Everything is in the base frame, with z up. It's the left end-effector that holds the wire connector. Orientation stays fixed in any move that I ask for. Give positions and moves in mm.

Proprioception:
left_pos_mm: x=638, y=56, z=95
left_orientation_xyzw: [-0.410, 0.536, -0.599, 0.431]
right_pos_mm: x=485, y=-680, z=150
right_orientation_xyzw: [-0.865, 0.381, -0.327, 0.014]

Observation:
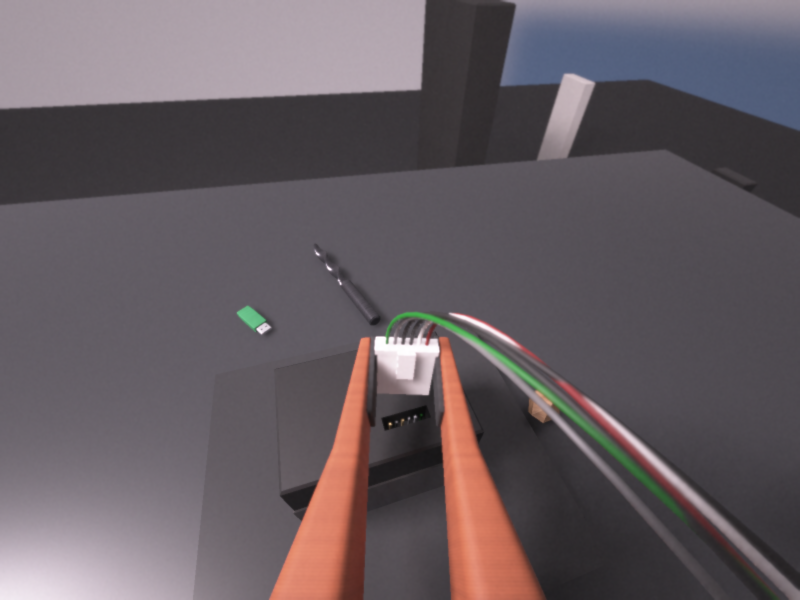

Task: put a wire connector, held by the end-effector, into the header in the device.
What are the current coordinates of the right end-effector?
x=485, y=-680, z=150
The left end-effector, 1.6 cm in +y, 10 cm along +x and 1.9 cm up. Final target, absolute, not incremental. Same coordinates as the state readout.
x=738, y=72, z=114
